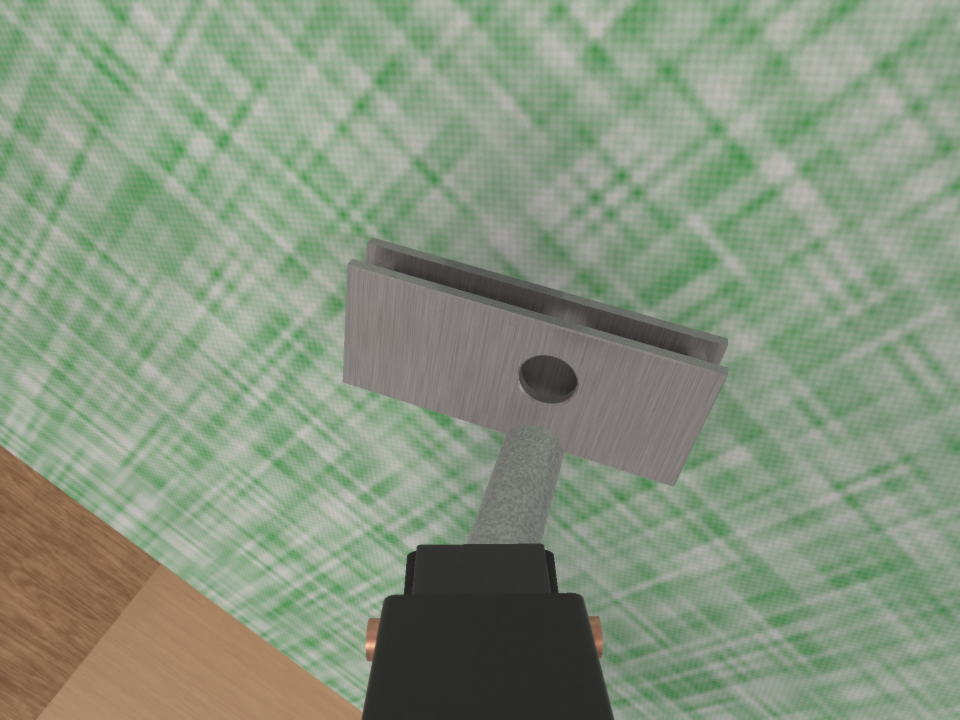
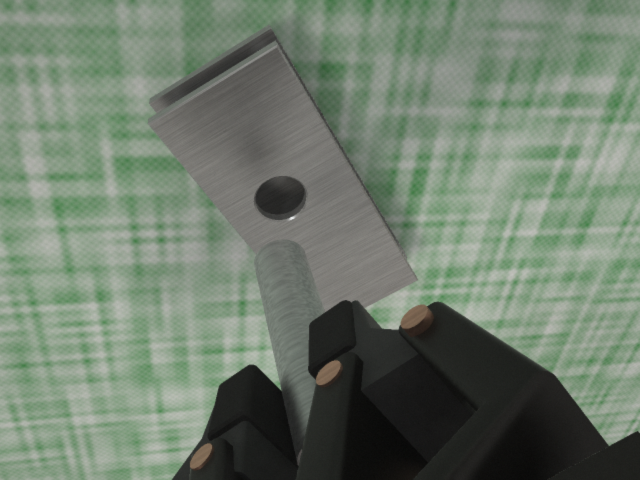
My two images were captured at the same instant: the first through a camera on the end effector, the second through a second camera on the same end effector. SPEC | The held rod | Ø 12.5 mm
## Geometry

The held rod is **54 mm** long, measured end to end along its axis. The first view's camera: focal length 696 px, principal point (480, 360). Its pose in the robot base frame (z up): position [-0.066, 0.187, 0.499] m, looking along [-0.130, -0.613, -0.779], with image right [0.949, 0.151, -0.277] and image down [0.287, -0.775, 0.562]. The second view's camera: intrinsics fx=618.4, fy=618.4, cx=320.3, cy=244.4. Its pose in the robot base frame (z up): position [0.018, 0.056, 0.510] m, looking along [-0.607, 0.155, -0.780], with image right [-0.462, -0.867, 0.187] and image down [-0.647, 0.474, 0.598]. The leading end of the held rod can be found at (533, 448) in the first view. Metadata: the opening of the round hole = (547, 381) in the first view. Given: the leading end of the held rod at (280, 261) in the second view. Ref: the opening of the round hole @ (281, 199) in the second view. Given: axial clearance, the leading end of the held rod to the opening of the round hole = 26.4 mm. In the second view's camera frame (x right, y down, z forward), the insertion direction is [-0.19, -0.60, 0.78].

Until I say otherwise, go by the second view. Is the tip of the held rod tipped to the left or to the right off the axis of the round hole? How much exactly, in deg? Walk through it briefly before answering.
Tip at (280, 261)
30 mm back along its center line: (305, 350)
If it were straight, that would be at (300, 354)
The difference has a component of 5.1 px to the right
At about 5.05 px/mm, that's 5.1 / 5.05 = 1.0 mm
Its tail end leans asin(1.0 / 30) = 2° that way, so its tip points to the left
Answer: left, 2 deg

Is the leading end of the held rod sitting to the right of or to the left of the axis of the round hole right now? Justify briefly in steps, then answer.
Tip at (280, 261), round hole at (281, 199)
Gap along the axis ≈ 26.4 mm
Pushed straight in, it lands at (267, 200)
Its miss has a component of 14.0 px to the left
Scale that way ≈ 3.71 px/mm
Offset = 14.0 / 3.71 = 3.8 mm
Answer: left
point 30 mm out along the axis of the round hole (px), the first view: (517, 468)
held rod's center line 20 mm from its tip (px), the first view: (509, 524)
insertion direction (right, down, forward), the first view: [0.28, -0.56, 0.78]
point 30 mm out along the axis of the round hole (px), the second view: (298, 269)
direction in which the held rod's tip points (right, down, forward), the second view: [-0.22, -0.57, 0.79]
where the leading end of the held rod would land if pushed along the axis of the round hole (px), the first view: (558, 372)

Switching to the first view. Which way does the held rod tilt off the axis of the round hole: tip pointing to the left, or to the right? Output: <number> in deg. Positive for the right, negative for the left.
-1

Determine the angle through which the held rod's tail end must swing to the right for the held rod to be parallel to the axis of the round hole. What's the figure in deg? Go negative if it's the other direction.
-1

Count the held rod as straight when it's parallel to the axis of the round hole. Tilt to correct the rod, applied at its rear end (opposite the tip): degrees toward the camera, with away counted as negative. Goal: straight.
2°

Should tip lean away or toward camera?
away
